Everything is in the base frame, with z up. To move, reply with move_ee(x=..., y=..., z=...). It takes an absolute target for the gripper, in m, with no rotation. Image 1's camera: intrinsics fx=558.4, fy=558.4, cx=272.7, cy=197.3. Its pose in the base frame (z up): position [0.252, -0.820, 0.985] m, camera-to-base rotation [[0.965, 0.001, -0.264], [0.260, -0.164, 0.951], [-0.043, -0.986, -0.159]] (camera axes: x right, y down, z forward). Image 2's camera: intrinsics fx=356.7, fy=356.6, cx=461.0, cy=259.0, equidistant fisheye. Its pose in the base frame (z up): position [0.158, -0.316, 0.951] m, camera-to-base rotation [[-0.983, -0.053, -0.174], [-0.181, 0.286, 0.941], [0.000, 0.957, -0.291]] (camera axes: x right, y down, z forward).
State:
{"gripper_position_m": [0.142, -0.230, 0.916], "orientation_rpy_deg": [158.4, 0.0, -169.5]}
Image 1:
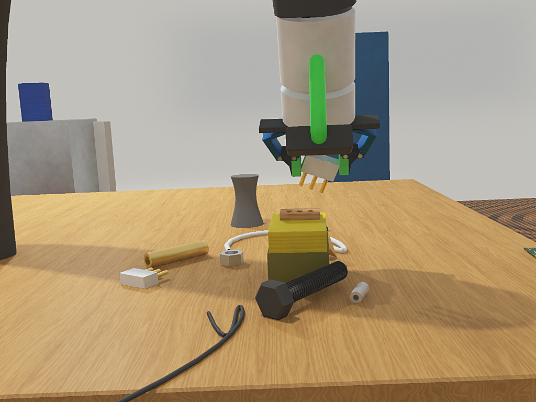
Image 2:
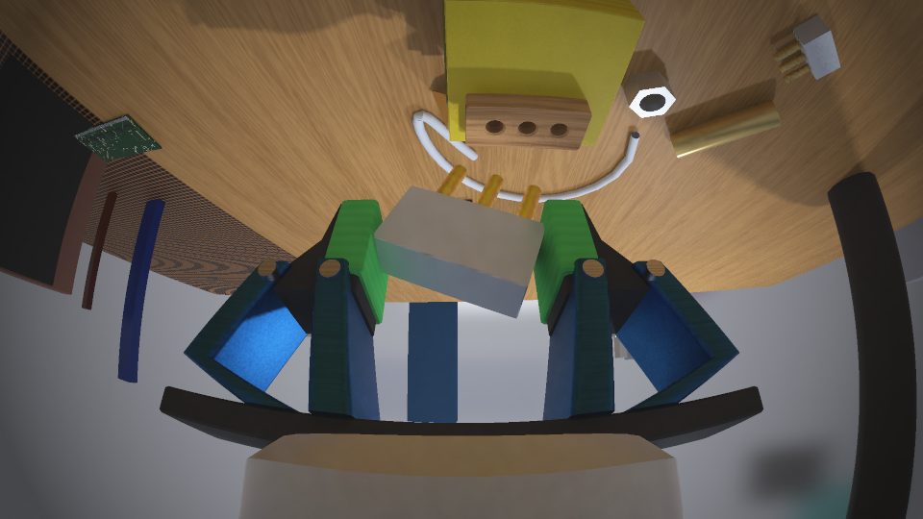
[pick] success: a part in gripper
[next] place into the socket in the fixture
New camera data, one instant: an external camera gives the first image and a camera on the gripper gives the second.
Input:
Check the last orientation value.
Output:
[158.4, 0.0, -169.5]
